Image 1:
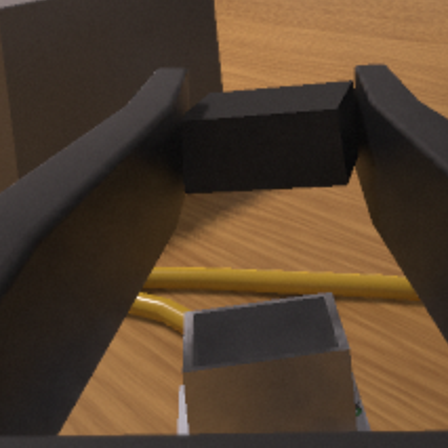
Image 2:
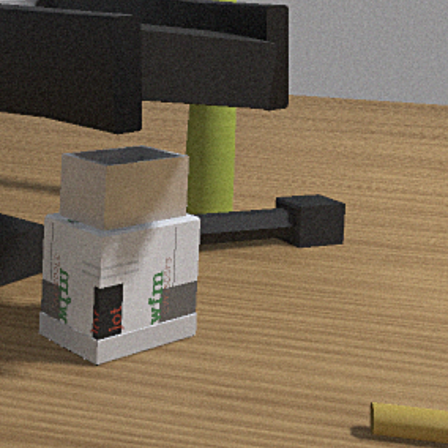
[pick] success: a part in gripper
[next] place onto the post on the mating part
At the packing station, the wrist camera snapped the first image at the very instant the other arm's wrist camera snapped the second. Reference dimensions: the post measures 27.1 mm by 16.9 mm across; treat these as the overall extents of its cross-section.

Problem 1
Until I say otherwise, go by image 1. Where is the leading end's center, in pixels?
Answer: [277, 170]

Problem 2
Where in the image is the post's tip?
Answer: [262, 329]

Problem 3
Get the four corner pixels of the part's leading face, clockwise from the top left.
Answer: [219, 156], [362, 147], [348, 186], [185, 194]

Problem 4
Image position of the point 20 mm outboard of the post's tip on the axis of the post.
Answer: [251, 217]

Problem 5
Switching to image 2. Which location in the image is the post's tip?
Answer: [125, 154]

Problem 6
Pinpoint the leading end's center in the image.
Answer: [179, 96]

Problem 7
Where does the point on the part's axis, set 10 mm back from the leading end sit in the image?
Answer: [185, 51]

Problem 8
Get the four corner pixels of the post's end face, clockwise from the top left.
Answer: [61, 153], [142, 145], [188, 156], [106, 166]

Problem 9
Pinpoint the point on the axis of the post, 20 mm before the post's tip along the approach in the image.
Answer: [129, 74]

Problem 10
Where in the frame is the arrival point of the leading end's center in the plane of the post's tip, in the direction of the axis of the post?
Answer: [175, 176]

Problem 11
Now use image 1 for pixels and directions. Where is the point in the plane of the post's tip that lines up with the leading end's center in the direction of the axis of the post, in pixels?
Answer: [285, 254]

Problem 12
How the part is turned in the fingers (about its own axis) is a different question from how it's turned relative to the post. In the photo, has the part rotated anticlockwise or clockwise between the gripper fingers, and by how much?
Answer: It has rotated 14° clockwise between the fingers.

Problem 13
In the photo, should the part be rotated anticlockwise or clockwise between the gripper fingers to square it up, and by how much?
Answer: It should be rotated 14° anticlockwise between the fingers.

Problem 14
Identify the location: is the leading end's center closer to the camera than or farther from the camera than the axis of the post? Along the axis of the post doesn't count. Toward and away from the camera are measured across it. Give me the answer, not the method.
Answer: Farther

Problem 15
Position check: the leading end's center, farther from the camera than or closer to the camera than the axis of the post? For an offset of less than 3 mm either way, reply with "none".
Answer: Farther

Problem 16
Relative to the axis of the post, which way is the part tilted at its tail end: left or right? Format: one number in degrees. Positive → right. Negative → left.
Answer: -3

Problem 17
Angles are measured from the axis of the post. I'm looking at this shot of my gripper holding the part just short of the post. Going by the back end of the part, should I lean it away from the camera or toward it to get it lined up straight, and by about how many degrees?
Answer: Toward the camera, 4°

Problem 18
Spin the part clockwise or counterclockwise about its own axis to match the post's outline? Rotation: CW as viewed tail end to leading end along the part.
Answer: Counterclockwise

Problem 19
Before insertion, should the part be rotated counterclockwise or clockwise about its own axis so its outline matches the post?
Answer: Counterclockwise

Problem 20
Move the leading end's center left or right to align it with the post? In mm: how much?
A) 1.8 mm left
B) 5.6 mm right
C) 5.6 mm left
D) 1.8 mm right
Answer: C

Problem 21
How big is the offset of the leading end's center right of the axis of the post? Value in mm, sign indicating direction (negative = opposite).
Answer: +5.6
